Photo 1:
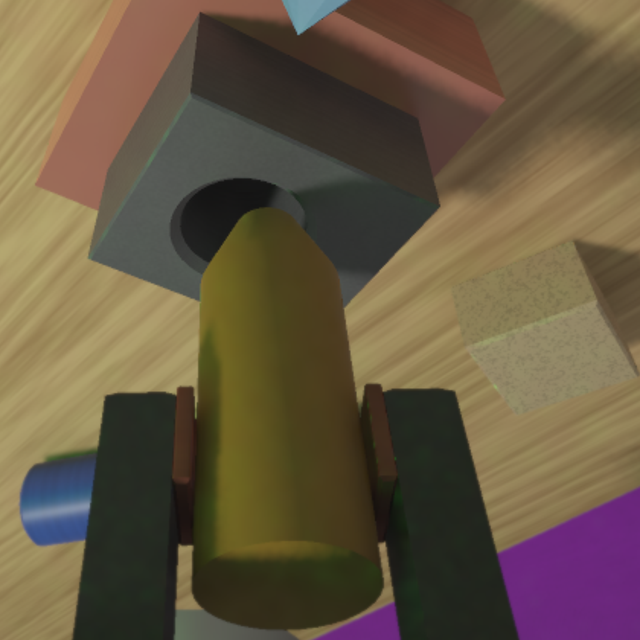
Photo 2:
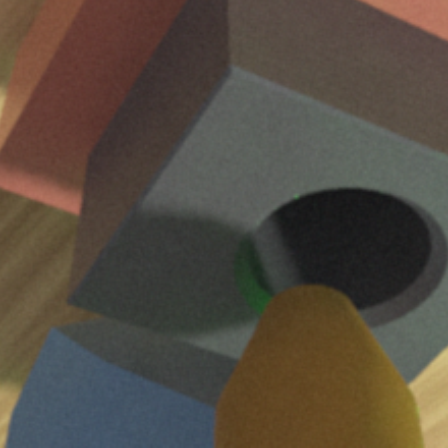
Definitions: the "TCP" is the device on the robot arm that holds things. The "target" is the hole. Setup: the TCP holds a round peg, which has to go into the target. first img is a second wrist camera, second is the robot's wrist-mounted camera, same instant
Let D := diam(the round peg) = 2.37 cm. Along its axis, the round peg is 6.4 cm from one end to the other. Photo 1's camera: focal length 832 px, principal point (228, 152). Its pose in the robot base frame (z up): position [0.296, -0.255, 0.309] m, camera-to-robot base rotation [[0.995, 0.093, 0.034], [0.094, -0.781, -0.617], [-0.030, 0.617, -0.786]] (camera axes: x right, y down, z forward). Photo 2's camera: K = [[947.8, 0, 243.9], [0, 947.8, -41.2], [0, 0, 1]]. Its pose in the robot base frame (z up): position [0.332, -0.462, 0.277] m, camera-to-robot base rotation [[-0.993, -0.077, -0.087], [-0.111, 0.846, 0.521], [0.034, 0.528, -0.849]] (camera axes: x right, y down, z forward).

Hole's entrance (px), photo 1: (243, 233)
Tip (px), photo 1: (266, 230)
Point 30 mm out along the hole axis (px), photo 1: (240, 361)
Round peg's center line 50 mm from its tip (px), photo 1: (281, 484)
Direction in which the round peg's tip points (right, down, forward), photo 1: [0.00, -0.62, 0.79]
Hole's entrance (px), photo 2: (341, 265)
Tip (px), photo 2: (309, 314)
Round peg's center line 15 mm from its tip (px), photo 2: (316, 424)
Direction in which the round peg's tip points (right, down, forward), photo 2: [0.00, -0.53, 0.85]
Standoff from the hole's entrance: 4.0 mm
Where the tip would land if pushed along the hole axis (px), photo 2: (306, 289)
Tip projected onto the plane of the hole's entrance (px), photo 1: (266, 216)
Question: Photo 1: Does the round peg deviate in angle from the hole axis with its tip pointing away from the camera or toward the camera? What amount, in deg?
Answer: 0°
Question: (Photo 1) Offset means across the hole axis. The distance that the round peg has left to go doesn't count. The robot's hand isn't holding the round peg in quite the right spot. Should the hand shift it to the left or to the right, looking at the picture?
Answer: It should shift it to the left.
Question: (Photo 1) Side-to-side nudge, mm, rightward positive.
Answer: -4.4 mm
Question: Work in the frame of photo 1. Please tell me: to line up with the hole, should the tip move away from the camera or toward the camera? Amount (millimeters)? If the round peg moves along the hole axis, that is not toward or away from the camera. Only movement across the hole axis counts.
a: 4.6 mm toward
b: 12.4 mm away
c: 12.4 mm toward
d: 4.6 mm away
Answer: d
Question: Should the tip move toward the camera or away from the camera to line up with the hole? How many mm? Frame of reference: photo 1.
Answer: Away, 4.6 mm
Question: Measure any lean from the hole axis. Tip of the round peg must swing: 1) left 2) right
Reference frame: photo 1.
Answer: 2
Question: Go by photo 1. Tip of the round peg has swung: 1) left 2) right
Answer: 1
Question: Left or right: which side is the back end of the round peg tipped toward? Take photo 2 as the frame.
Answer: Left
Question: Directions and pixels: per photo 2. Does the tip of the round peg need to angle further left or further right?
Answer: Further left
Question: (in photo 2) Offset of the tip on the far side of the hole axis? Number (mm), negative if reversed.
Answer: 3.9
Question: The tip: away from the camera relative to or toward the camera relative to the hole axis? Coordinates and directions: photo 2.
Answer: Away
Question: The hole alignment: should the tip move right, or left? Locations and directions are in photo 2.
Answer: Right
